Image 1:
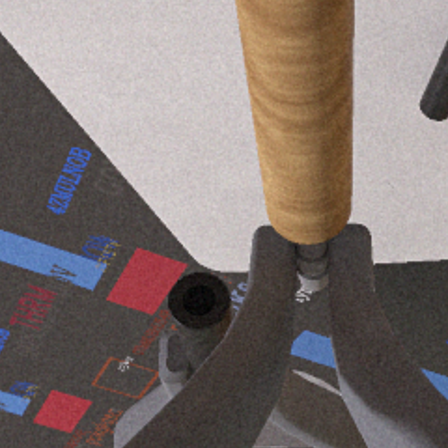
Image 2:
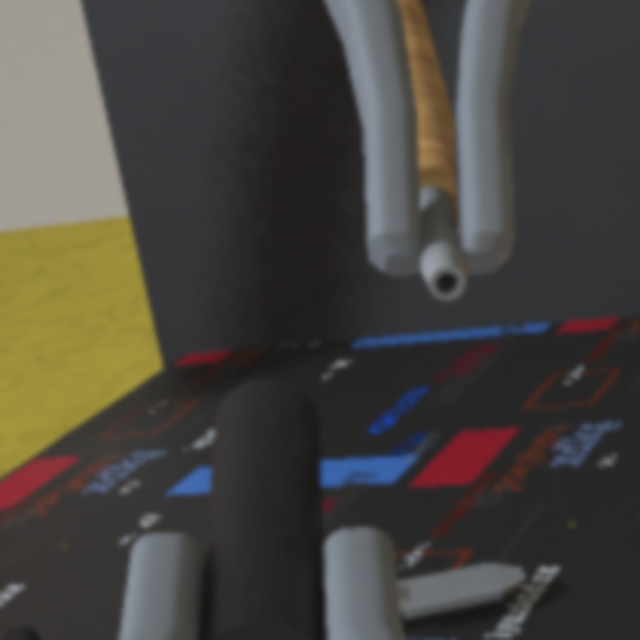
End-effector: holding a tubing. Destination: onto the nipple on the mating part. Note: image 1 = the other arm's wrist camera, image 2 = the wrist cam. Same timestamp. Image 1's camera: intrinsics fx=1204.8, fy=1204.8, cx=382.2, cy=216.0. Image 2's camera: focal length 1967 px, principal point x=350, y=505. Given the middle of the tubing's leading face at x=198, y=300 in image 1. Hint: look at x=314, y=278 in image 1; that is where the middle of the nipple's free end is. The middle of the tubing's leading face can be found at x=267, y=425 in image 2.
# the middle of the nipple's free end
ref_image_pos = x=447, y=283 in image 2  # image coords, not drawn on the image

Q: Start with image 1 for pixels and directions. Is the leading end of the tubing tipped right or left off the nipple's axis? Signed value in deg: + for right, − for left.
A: 0
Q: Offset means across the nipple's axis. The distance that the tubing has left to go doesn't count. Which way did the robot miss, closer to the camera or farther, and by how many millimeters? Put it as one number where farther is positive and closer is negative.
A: +9.7 mm
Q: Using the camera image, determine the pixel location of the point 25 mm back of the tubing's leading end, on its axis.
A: x=213, y=344
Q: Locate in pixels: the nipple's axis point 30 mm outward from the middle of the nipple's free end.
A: x=318, y=339
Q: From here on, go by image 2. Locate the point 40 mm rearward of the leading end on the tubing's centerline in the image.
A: x=263, y=623
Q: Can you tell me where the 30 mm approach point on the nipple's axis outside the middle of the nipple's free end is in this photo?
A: x=469, y=390
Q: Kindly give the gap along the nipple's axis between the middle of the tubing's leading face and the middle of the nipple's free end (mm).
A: 24.7 mm
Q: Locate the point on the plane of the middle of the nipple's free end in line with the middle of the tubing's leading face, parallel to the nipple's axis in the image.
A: x=269, y=334
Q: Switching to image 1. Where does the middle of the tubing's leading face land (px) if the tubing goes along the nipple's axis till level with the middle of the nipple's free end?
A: x=180, y=245
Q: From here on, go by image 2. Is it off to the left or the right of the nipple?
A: left
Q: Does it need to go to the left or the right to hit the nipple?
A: right
